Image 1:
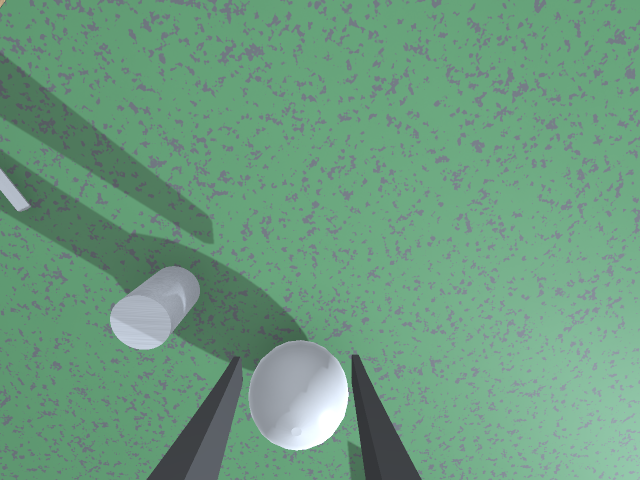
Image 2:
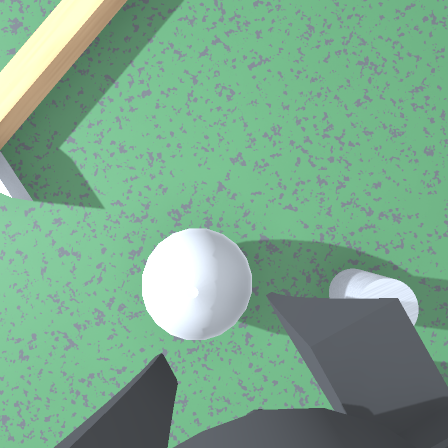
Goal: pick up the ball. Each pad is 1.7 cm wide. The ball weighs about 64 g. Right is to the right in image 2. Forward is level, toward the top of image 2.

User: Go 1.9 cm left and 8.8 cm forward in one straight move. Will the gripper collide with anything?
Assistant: Yes.
